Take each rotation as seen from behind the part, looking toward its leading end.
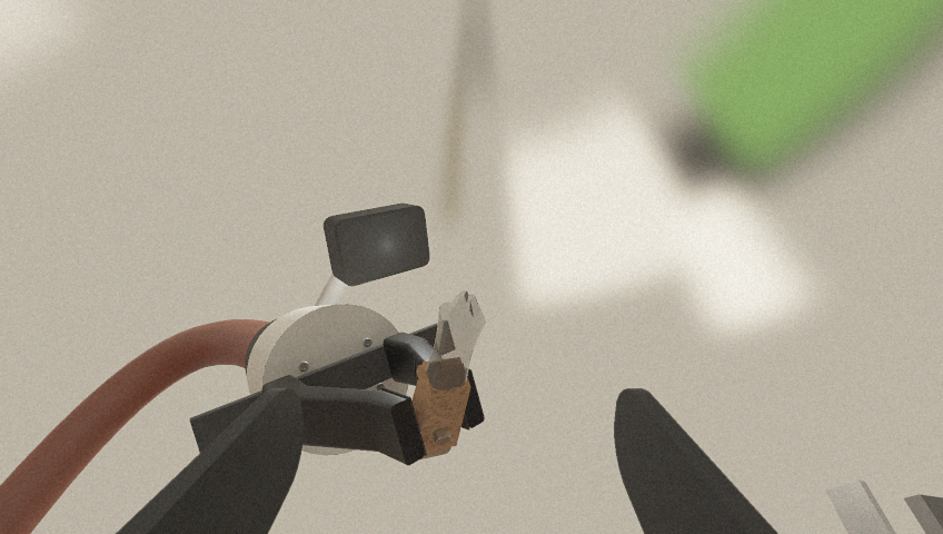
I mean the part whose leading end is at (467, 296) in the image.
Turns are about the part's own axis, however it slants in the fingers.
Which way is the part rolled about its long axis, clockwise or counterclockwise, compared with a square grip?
Counterclockwise
